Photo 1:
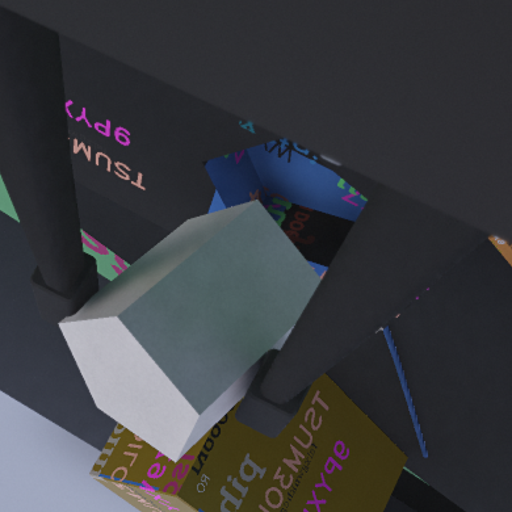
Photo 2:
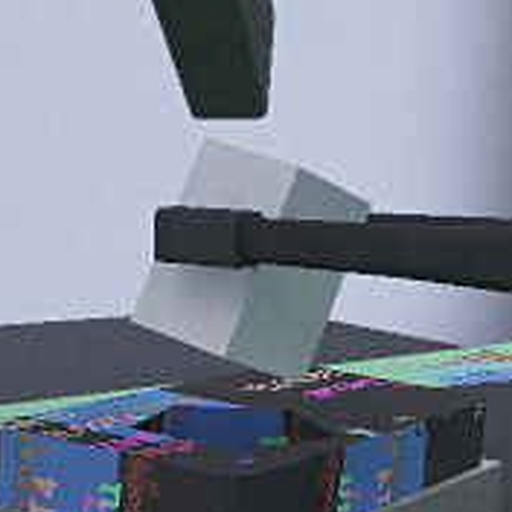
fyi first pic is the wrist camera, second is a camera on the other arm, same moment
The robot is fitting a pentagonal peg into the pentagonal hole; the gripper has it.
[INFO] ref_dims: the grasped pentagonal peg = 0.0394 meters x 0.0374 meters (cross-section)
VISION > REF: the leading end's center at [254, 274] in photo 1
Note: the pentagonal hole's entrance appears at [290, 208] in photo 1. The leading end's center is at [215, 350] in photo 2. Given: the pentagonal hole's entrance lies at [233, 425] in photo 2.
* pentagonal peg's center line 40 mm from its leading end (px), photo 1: [135, 380]
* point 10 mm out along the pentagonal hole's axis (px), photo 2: [236, 379]
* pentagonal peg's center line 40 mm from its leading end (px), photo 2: [281, 182]
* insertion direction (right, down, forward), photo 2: [-0.08, 1.00, 0.05]
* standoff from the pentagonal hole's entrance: 15.5 mm
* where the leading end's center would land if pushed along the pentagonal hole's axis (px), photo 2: [210, 420]
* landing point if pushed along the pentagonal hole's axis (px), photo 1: [283, 221]

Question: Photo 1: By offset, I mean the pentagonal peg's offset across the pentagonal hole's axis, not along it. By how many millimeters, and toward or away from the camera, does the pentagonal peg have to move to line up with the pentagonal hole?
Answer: 6.1 mm toward the camera.

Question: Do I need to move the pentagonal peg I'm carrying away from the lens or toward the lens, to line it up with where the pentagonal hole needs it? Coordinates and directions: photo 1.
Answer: I need to move it toward the lens.

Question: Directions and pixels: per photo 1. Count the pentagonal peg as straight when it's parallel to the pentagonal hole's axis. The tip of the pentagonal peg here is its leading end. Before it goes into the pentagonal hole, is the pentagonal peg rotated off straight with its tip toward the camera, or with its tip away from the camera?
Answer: It's rotated with its tip away from the camera.

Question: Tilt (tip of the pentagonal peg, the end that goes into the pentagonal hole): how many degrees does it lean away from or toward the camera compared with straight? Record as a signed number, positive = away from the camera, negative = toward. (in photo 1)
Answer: 10°

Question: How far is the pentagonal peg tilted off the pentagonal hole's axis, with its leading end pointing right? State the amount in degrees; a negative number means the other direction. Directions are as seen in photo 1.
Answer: 16

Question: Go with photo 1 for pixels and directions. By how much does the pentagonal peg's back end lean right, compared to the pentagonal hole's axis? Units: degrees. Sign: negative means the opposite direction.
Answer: -16

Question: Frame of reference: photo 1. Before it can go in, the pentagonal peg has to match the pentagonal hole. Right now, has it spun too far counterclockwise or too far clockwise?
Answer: counterclockwise

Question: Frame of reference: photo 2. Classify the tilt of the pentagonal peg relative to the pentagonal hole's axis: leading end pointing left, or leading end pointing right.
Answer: left

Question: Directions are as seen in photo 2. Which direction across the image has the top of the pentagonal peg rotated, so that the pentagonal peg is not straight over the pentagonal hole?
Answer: Right
